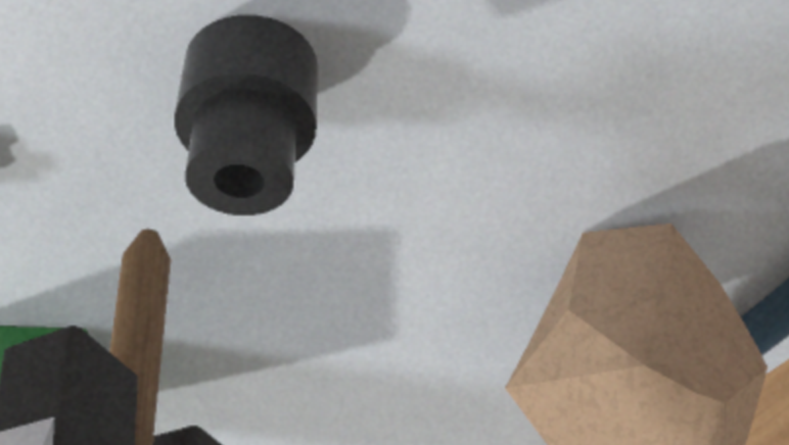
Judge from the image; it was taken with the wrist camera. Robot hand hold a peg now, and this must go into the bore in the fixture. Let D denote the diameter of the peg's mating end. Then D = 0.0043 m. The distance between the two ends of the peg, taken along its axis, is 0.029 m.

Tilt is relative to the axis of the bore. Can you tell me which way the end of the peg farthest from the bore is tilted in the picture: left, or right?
Right
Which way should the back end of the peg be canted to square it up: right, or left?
It should be canted left.
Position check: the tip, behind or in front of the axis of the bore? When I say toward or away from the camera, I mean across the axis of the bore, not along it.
In front
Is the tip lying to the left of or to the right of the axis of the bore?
Left
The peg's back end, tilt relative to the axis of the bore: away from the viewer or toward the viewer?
Away
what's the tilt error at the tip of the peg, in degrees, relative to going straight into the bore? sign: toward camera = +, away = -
+4.6°
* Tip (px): (149, 234)
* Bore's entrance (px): (239, 181)
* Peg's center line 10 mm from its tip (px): (137, 336)
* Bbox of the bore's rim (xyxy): [213, 164, 264, 197]
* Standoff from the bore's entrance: 8 mm
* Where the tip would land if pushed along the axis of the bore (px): (162, 162)
